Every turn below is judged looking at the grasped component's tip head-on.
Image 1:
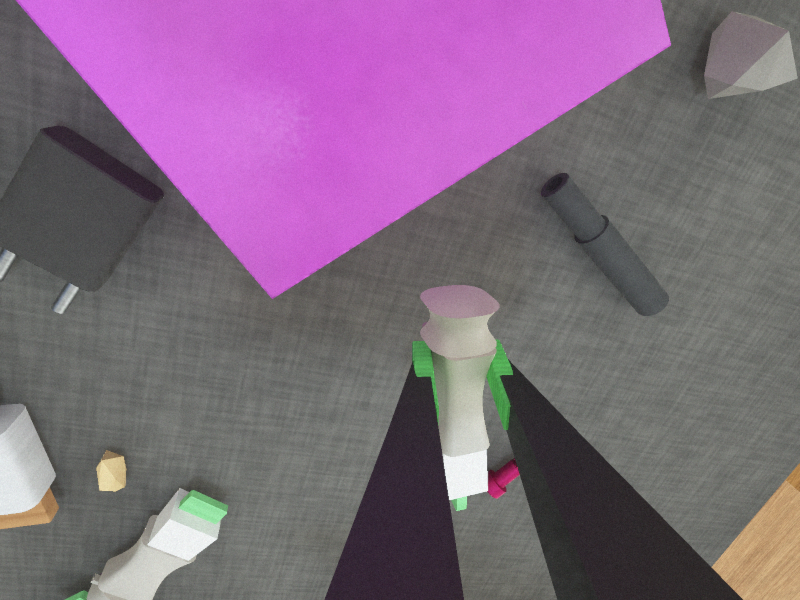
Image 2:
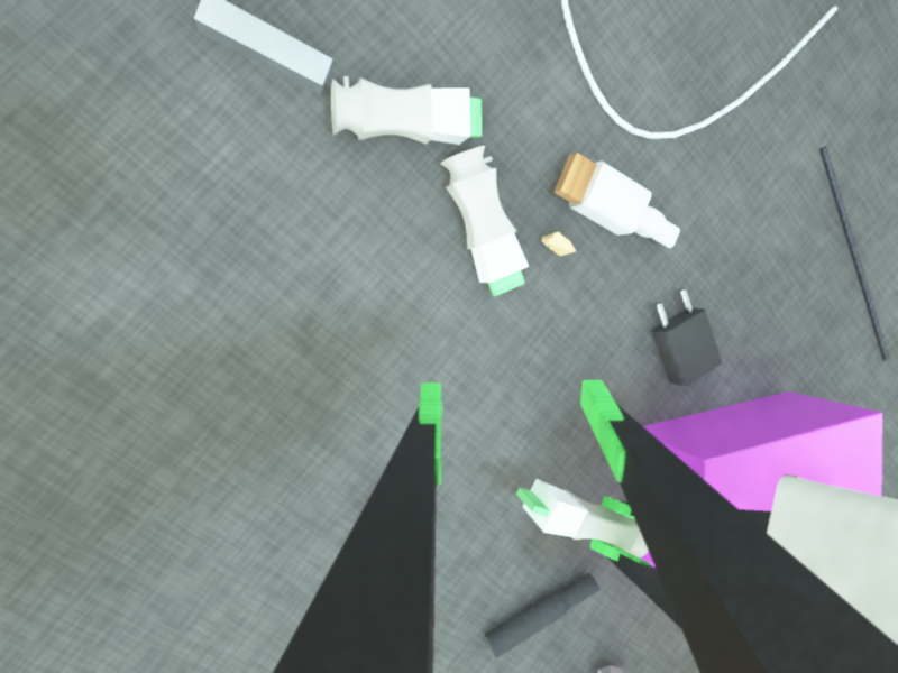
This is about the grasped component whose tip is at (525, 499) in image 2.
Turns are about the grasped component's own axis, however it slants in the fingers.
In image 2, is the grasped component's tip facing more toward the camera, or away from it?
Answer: toward
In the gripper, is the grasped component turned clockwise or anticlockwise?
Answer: clockwise
